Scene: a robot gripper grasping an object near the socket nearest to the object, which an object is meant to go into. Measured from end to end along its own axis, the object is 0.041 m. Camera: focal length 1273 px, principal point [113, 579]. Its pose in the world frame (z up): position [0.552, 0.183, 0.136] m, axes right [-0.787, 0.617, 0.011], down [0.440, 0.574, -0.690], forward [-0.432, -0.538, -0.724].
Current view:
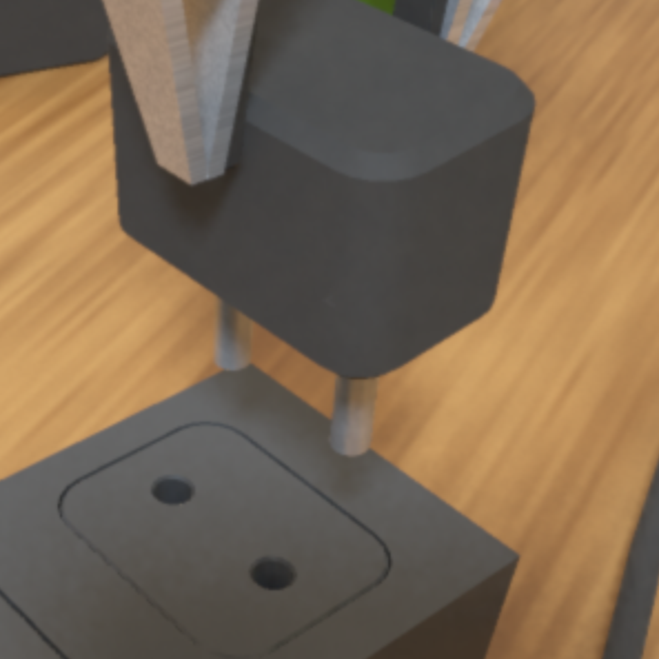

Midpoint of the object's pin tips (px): [289, 401]
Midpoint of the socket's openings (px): [221, 530]
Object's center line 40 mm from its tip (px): [310, 58]
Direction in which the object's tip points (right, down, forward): [0.06, 0.65, 0.75]
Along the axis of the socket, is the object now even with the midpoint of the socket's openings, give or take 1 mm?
No
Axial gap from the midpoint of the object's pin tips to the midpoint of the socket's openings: 22.6 mm
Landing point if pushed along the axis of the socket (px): [268, 544]
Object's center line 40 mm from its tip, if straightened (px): [338, 48]
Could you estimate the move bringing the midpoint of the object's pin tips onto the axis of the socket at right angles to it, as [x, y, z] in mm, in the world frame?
[3.0, -5.6, 0.0]
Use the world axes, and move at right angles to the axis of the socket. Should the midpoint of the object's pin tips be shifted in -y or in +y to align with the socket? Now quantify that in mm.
-y, 5.6 mm
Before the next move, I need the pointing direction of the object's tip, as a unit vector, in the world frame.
[-0.08, 0.01, -1.00]
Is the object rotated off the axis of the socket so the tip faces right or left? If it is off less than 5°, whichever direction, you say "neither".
neither
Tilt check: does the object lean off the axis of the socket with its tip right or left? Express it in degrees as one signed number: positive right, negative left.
3
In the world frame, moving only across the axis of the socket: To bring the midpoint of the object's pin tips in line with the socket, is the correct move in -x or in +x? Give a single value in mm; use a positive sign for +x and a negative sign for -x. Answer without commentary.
3.0
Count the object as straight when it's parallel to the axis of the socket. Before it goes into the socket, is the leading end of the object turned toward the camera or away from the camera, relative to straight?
away
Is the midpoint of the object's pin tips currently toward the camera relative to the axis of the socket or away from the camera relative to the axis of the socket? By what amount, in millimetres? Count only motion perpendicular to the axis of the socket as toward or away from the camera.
Toward, 1.6 mm
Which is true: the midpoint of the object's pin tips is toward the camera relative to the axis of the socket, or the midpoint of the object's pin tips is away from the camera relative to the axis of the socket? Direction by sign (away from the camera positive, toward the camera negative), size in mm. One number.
-1.6
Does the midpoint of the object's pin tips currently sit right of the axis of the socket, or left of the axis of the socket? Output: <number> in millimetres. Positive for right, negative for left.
6.1
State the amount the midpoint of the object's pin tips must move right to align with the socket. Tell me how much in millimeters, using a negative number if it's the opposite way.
-6.1
